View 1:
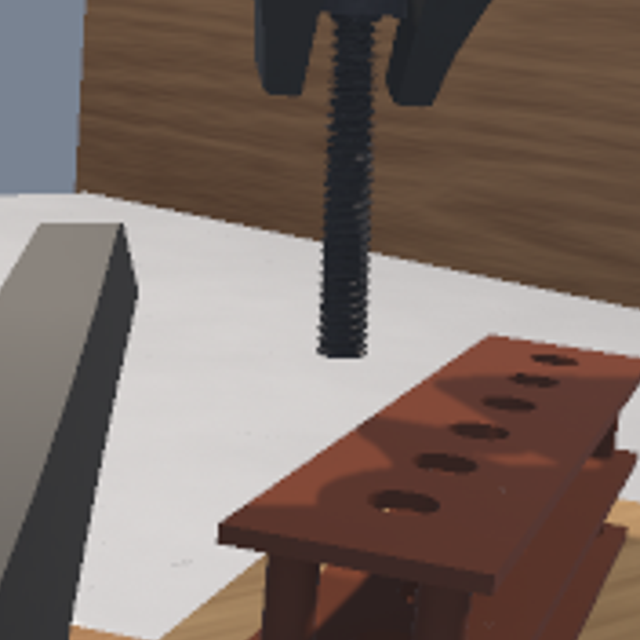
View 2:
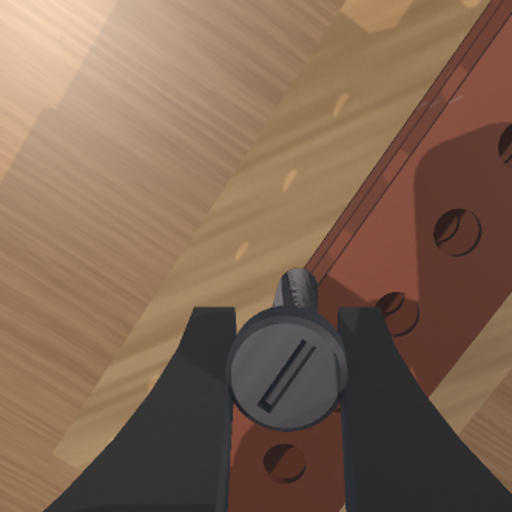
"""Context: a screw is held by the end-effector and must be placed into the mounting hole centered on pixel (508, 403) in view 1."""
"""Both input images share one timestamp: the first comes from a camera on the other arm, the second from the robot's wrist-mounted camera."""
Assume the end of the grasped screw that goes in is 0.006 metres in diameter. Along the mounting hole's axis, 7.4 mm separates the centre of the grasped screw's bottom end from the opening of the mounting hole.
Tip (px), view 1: [341, 354]
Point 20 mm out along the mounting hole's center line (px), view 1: [525, 247]
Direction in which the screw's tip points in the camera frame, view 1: [-0.06, 0.98, 0.21]
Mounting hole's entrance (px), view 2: [457, 232]
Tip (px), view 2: [298, 287]
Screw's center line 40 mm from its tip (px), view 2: [287, 366]
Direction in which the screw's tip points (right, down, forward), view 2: [0.04, -0.29, 0.95]
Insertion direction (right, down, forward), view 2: [-0.01, -0.30, 0.95]
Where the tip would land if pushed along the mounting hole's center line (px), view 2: [297, 277]
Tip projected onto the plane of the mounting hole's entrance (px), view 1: [336, 416]
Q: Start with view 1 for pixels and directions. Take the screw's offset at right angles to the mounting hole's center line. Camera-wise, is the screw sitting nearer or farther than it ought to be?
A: nearer
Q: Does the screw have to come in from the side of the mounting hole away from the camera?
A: No
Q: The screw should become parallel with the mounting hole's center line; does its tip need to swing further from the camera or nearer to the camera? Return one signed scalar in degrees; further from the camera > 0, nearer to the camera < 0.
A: -0.7
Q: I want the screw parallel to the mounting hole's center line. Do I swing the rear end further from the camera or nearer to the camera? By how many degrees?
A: Further, 0.7°
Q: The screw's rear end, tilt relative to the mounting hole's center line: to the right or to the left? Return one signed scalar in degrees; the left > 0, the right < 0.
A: 2.9
